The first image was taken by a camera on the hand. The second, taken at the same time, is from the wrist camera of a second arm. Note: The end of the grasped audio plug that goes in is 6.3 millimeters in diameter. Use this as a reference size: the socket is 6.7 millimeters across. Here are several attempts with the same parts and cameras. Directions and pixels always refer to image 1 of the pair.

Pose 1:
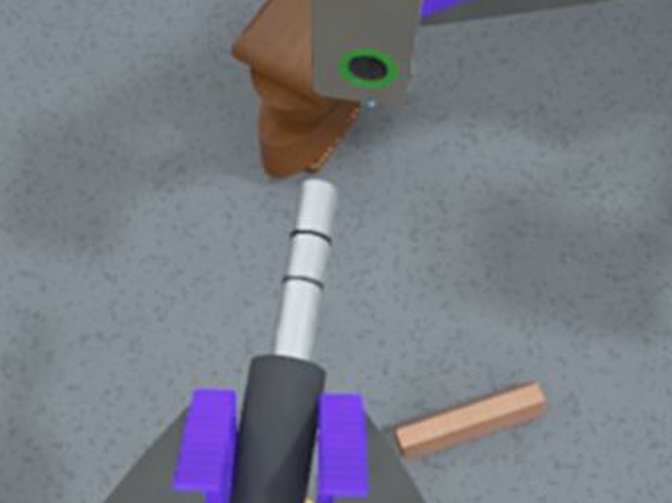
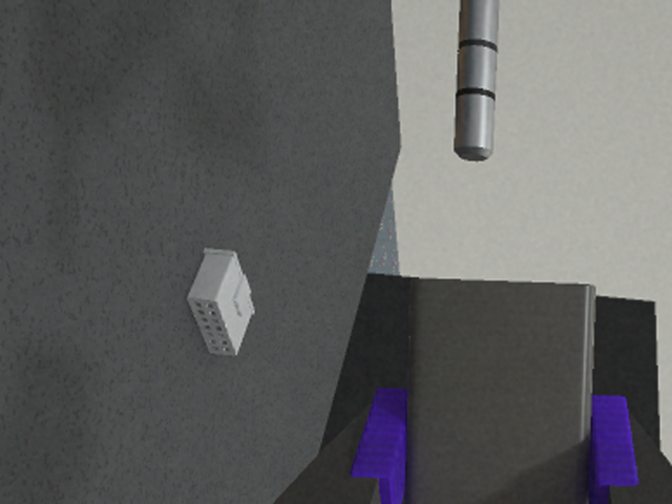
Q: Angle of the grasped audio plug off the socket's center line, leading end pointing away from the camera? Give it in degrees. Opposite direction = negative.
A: 1
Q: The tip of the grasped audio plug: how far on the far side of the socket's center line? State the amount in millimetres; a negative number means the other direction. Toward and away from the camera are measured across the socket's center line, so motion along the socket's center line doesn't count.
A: 1.3
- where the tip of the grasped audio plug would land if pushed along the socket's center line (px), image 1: (340, 68)
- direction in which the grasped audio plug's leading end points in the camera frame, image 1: [0.15, -0.96, 0.24]

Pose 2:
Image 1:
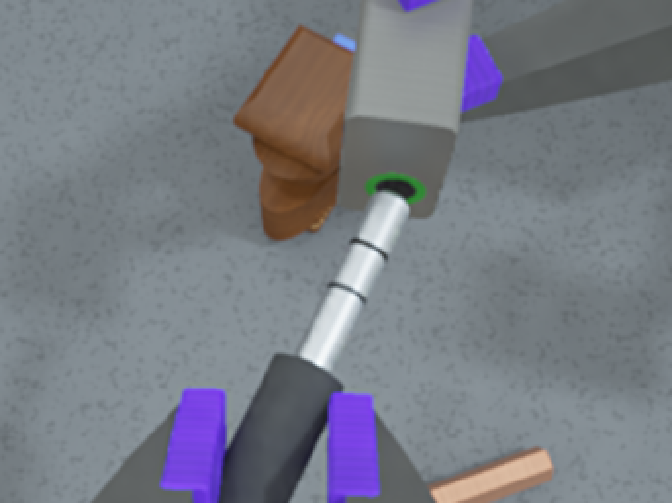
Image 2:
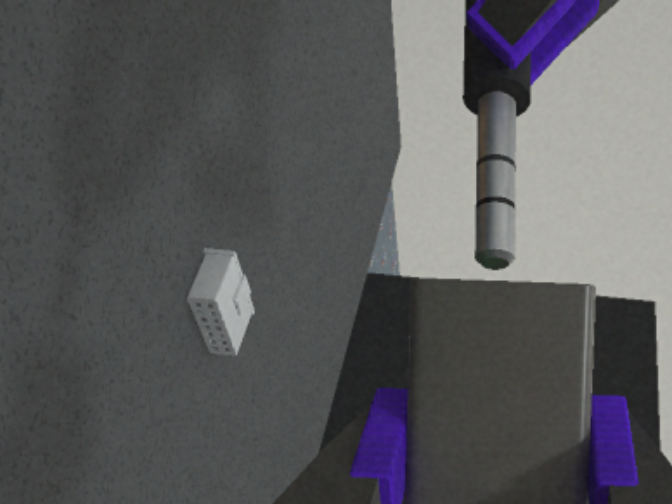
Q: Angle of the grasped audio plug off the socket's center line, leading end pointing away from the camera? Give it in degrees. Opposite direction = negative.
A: -1
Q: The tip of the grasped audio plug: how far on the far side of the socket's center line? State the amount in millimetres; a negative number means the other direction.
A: -3.3
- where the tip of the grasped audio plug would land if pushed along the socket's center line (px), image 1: (395, 178)
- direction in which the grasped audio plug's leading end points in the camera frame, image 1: [0.43, -0.89, 0.18]

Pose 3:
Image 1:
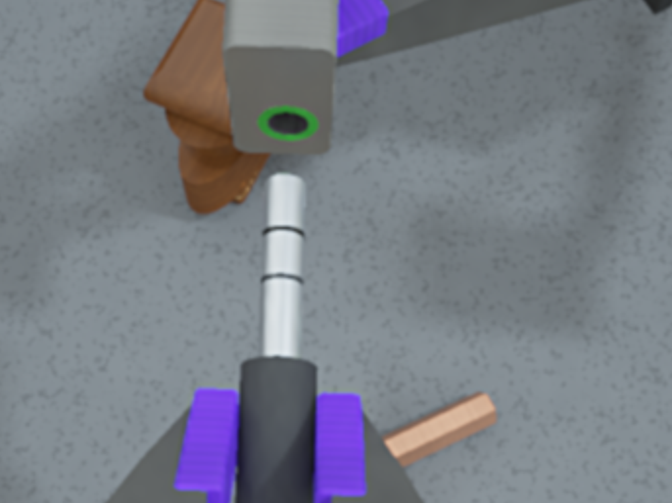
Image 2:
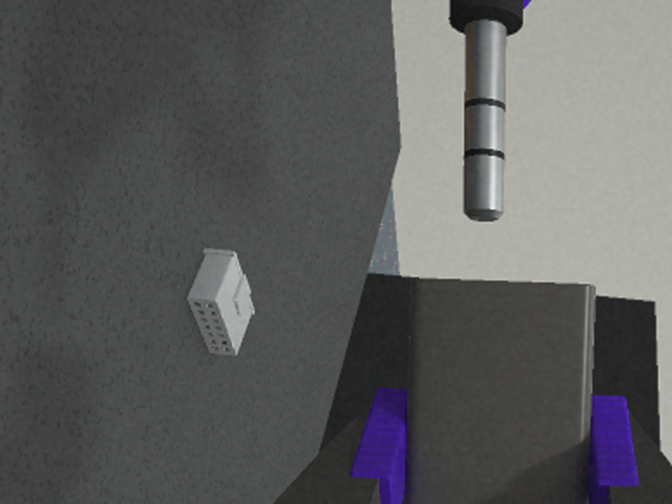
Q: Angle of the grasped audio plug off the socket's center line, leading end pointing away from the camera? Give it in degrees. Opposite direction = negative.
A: -1
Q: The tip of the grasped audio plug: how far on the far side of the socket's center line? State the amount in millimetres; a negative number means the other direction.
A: -1.2
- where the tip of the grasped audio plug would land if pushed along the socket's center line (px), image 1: (287, 119)
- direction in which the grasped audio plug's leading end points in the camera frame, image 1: [0.02, -0.98, 0.21]

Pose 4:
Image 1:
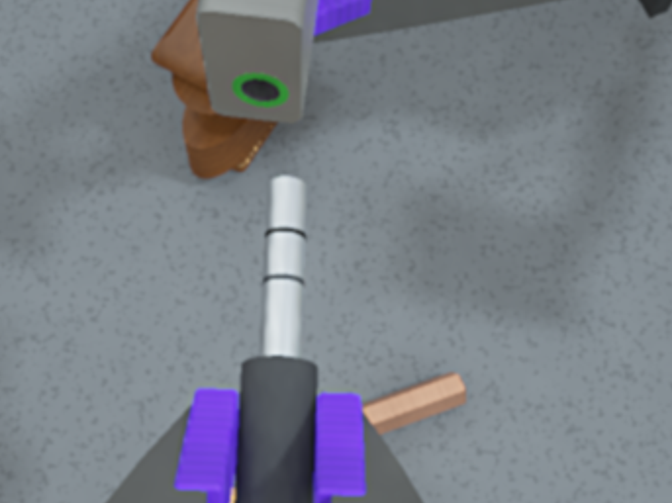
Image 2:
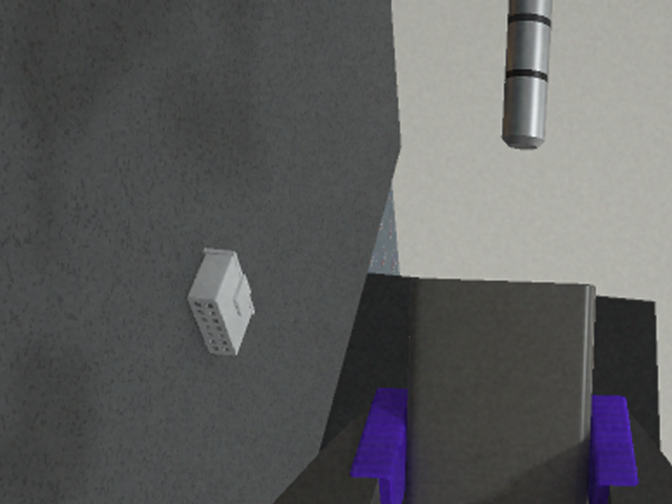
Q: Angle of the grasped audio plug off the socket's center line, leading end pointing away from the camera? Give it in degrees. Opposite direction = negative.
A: 2
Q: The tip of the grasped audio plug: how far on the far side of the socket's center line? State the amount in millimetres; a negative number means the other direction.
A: -7.9
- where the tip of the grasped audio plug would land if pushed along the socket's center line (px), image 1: (303, 69)
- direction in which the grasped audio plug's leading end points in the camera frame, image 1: [0.03, -0.97, 0.23]

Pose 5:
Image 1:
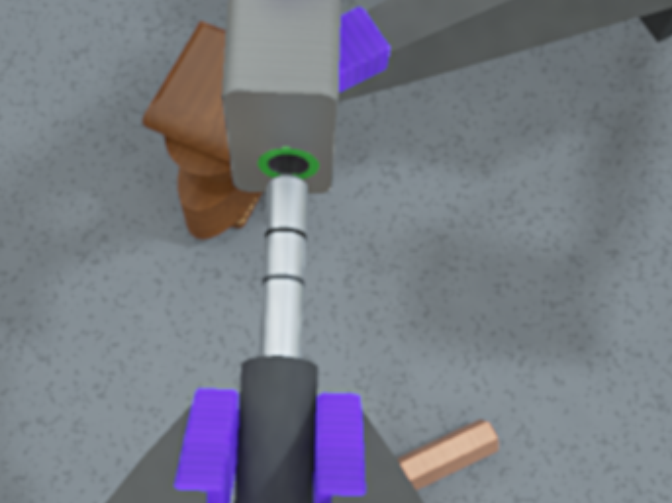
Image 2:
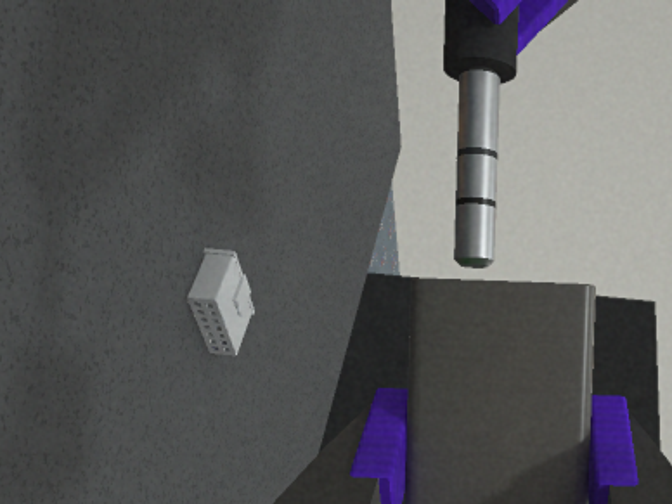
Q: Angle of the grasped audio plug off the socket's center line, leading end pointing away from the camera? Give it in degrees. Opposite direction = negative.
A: 0
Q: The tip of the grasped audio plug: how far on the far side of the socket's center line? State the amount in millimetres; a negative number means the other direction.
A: 0.0
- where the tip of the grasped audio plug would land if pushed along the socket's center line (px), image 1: (288, 164)
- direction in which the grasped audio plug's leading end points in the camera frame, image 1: [0.03, -0.97, 0.23]

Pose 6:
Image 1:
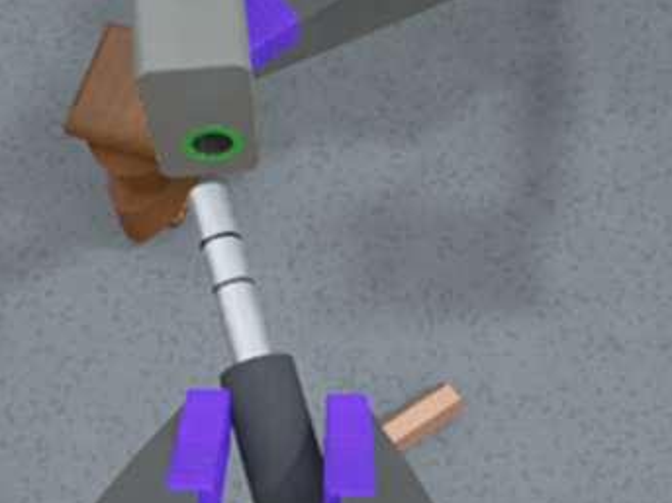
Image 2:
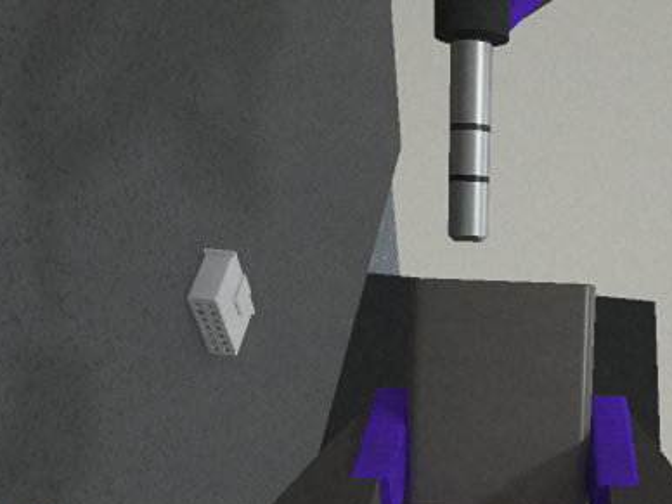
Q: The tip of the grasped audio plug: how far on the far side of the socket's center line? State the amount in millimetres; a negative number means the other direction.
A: 1.3
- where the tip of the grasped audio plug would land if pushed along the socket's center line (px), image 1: (201, 149)
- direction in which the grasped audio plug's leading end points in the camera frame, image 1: [-0.28, -0.94, 0.22]
